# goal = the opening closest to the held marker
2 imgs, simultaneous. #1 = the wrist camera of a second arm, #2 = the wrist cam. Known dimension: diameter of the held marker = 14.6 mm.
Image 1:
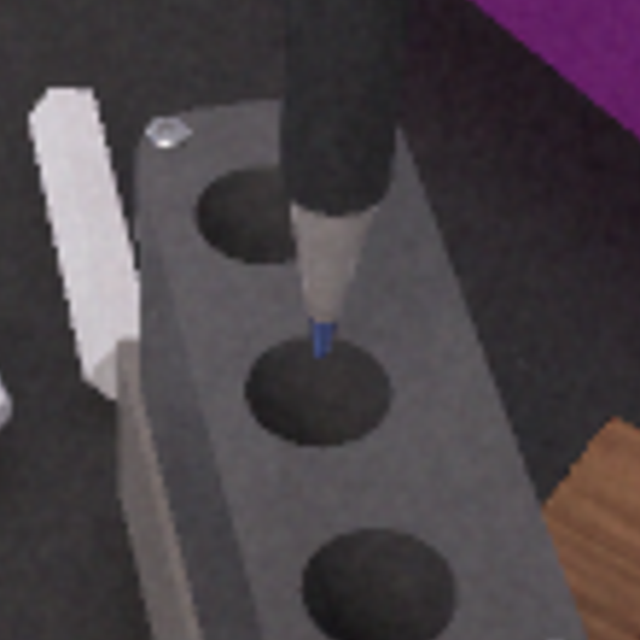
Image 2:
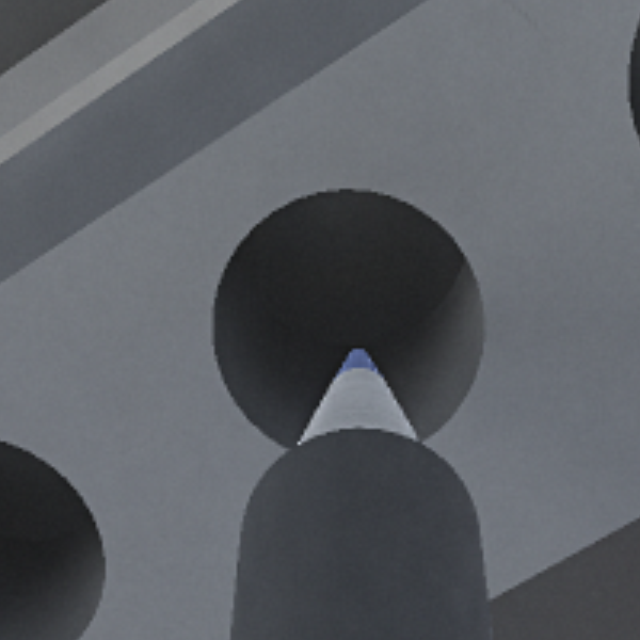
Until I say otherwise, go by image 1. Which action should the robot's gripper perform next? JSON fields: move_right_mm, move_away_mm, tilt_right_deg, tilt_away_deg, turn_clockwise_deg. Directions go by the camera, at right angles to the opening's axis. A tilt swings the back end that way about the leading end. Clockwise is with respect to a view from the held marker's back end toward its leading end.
{"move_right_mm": 0.1, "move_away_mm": -0.8, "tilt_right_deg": 0, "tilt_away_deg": 0, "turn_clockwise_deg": 0}
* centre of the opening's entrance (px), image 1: [318, 390]
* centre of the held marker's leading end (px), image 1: [320, 354]
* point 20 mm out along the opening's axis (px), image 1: [325, 290]
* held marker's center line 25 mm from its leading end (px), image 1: [330, 222]
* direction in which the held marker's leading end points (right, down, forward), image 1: [0.00, 0.61, 0.79]
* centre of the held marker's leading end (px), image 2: [358, 358]
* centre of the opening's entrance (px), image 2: [348, 332]
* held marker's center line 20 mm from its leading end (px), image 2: [359, 462]
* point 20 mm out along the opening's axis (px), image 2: [346, 429]
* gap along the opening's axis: 6.6 mm
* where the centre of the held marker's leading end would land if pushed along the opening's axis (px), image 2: [358, 328]
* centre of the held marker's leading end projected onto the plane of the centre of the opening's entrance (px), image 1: [318, 386]
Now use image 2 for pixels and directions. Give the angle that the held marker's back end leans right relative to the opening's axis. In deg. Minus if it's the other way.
0
